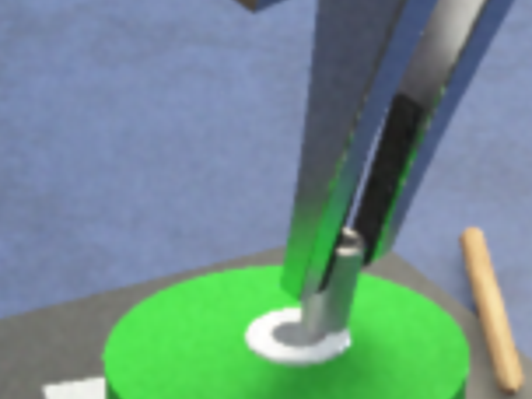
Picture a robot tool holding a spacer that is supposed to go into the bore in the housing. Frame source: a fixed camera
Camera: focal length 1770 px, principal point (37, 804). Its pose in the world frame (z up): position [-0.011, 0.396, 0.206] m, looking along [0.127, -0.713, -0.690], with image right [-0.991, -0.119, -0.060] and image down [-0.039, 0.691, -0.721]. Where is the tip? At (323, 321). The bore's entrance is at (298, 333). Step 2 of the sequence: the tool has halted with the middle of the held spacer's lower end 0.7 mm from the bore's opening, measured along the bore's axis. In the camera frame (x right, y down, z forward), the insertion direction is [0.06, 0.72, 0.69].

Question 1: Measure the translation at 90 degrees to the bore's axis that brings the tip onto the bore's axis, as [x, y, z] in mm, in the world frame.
[4.3, 3.0, 0.0]
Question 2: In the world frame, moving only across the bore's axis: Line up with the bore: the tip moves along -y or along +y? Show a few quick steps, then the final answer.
Move right ≈ -4.3 mm, along [-1.00, 0.02, 0.00]
Move farther from the camera ≈ -3.1 mm, along [-0.02, -1.00, 0.00]
y: -4.3 × 0.02 + -3.1 × -1.0 = 3.0 mm
Answer: +y
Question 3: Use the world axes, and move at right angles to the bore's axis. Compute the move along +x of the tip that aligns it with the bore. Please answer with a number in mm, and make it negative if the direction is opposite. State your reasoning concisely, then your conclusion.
Move right ≈ -4.3 mm, along [-1.00, 0.02, 0.00]
Move farther from the camera ≈ -3.1 mm, along [-0.02, -1.00, 0.00]
x: -4.3 × -1.0 + -3.1 × -0.02 = 4.4 mm
Answer: 4.4
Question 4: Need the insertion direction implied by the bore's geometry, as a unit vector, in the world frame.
[0.00, 0.00, -1.00]
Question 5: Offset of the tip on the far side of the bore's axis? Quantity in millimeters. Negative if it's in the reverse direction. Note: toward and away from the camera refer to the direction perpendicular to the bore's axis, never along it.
3.1
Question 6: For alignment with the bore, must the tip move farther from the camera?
no
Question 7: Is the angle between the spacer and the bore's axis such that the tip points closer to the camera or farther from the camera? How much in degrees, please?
farther, 2°
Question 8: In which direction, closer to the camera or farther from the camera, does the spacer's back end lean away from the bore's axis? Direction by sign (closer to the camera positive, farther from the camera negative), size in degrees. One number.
2
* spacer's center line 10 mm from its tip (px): (334, 270)
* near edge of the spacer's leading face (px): (322, 334)
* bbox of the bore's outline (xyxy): [269, 319, 326, 347]
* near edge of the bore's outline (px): (297, 347)
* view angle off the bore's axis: 61°
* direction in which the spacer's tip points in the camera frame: [-0.07, 0.68, 0.73]
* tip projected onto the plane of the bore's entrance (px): (323, 324)
